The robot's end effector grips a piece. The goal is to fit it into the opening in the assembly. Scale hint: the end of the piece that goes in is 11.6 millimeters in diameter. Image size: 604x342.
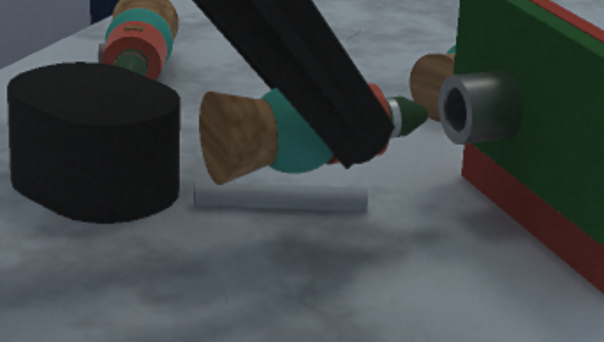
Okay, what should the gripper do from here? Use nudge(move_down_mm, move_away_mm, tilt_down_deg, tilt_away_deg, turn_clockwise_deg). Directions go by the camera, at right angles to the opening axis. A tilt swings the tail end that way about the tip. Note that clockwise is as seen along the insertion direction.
nudge(0.0, 0.0, 0, 0, 0)
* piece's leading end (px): (424, 113)
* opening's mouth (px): (455, 110)
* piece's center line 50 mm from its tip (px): (261, 132)
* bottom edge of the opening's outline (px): (457, 131)
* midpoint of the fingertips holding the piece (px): (351, 131)
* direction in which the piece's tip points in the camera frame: [0.89, -0.11, 0.45]
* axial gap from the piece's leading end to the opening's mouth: 10.2 mm
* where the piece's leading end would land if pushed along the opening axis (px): (455, 110)
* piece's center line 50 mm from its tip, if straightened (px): (261, 132)
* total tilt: 0°
